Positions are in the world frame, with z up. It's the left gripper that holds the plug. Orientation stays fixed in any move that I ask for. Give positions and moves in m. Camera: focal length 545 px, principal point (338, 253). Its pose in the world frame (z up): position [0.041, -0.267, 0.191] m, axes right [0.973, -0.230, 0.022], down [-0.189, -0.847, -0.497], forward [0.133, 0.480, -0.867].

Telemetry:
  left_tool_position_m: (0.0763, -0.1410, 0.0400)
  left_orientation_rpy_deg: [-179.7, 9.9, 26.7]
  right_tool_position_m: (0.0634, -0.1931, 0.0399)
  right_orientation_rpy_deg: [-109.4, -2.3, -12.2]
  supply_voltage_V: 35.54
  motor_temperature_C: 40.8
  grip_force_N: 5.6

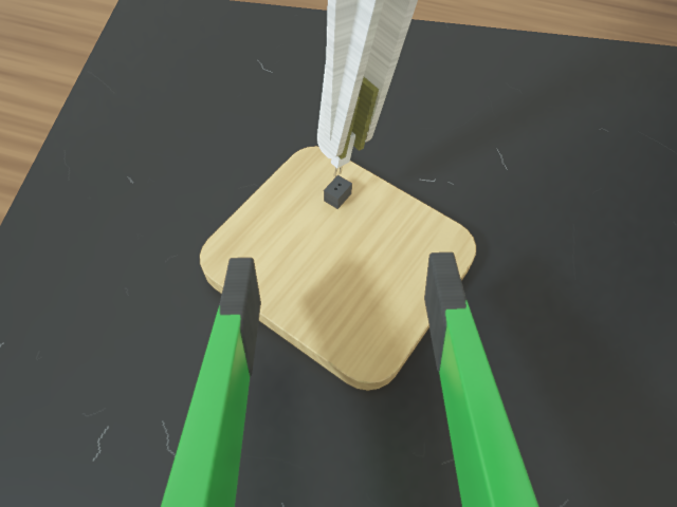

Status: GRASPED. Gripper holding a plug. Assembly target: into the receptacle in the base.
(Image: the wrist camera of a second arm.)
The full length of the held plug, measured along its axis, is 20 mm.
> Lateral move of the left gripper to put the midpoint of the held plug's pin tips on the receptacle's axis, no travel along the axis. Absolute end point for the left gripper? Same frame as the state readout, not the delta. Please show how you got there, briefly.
Now at (0.0763, -0.1410, 0.0400)
Move by (0.0007, 0.0012, 0.0000)
x: 0.0763 + 0.0007 = 0.0770
y: -0.1410 + 0.0012 = -0.1398
z: 0.0400 + 0.0000 = 0.0400
Answer: (0.0770, -0.1398, 0.0400)
